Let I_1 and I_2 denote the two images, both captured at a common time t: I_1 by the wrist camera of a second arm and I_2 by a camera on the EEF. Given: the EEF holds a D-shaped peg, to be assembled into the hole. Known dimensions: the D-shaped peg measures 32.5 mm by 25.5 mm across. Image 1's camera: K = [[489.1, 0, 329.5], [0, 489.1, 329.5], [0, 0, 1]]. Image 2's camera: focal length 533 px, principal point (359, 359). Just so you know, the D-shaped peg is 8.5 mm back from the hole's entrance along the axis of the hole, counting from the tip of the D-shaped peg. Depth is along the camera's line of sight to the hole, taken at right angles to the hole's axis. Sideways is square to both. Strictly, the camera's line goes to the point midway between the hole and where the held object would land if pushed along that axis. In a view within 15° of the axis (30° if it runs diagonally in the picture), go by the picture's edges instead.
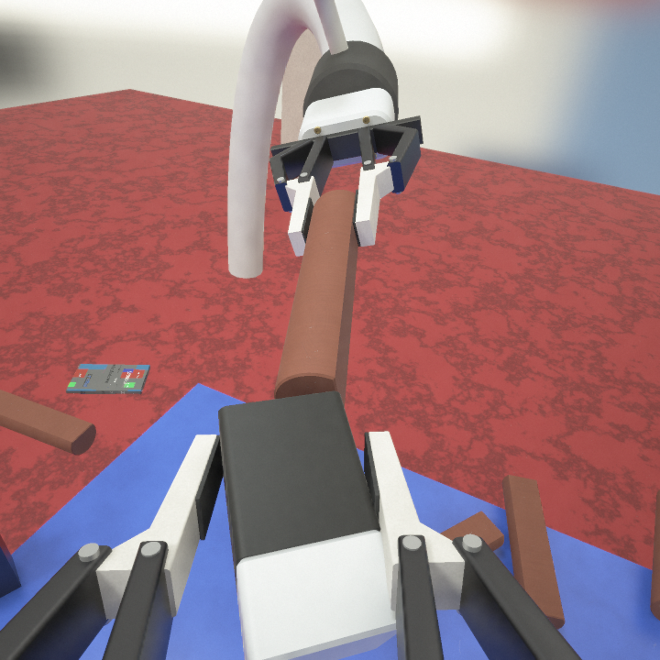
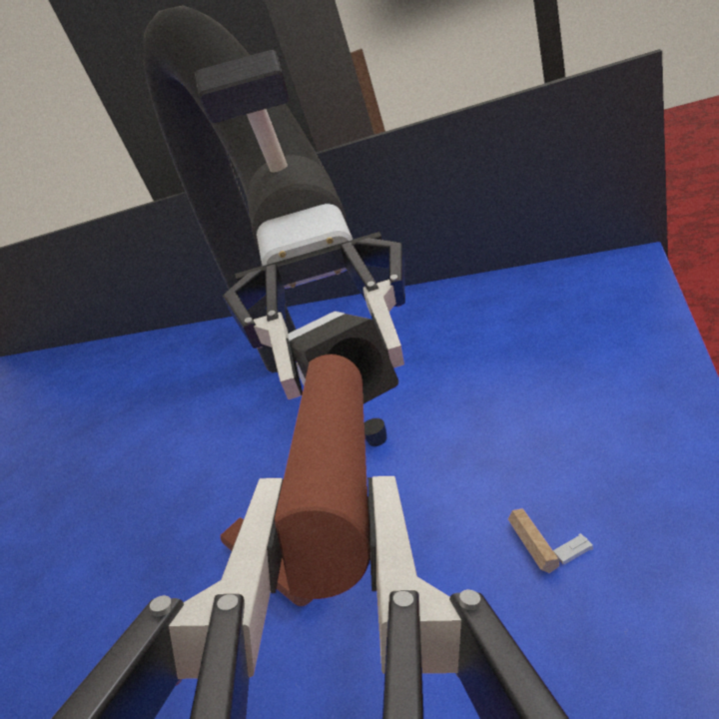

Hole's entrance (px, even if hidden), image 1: (277, 428)
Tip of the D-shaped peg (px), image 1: (315, 401)
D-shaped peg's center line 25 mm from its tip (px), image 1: (322, 353)
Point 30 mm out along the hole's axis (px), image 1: (264, 362)
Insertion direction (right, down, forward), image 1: [0.24, 0.76, -0.60]
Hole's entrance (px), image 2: (353, 368)
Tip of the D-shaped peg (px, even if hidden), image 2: (330, 383)
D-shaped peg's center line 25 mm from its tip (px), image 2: (329, 403)
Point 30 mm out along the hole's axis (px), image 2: (371, 377)
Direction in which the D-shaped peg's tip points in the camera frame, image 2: [-0.01, -0.33, 0.94]
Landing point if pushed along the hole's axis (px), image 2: (326, 380)
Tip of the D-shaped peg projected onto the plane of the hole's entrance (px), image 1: (320, 420)
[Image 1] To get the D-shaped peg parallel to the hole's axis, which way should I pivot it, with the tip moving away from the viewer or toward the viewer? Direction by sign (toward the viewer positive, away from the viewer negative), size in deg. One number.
-8
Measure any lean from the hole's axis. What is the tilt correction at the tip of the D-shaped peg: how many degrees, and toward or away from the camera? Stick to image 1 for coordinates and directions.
8° away from the camera
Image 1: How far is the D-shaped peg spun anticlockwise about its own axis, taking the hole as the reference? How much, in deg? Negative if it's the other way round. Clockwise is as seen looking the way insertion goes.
-15
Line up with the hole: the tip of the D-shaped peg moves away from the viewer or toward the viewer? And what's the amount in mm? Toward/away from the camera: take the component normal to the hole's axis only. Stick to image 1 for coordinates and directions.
2.5 mm toward
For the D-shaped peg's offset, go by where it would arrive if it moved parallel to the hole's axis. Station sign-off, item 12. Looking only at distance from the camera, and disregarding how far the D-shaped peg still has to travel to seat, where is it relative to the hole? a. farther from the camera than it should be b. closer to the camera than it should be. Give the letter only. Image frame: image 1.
a
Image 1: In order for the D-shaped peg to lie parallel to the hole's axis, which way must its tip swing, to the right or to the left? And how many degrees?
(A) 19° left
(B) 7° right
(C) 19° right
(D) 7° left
C
